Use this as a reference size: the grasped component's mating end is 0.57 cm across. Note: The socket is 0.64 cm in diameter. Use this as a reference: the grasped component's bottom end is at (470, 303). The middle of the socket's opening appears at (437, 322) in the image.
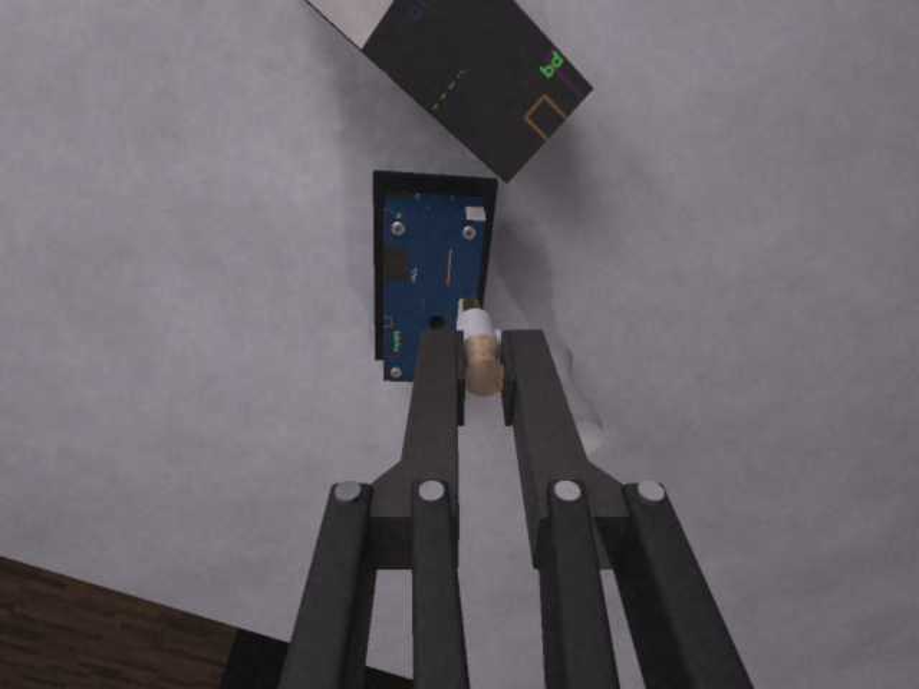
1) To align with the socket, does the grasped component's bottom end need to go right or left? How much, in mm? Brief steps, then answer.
Leading end at (470, 303), socket at (437, 322)
Gap along the axis ≈ 24.0 mm
Pushed straight in, it lands at (467, 272)
Its miss has a component of 32.1 px right
Scale that way ≈ 2.57 px/mm
Offset = 32.1 / 2.57 = 12.5 mm
=> Left, 12.5 mm
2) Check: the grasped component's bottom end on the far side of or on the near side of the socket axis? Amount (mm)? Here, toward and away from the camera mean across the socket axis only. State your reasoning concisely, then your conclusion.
Leading end at (470, 303), socket at (437, 322)
Gap along the axis ≈ 24.0 mm
Pushed straight in, it lands at (467, 272)
Its miss has a component of 48.7 px to the near side
Scale that way ≈ 2.27 px/mm
Offset = 48.7 / 2.27 = 21.5 mm
=> Near side, 21.5 mm
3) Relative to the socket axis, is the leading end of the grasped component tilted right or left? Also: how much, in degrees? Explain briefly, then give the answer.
Leading end at (470, 303)
30 mm back along its center line: (480, 352)
If it were straight, that would be at (475, 353)
The difference has a component of 4.6 px right
At about 3.44 px/mm, that's 4.6 / 3.44 = 1.3 mm
Its tail end leans asin(1.3 / 30) = 2° that way, so its leading end points left
=> Left, 2°
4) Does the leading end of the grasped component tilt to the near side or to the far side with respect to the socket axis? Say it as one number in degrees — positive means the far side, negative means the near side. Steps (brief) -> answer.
If it were straight, the grasped component would be seen about 29° from end-on
It's seen about 29° from end-on
Its tail end leans 29 - 29 = 0°
=> 0
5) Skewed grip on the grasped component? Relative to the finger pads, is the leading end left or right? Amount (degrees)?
Left, 4°
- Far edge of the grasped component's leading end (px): (470, 310)
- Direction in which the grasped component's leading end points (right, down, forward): [-0.07, -0.55, 0.83]
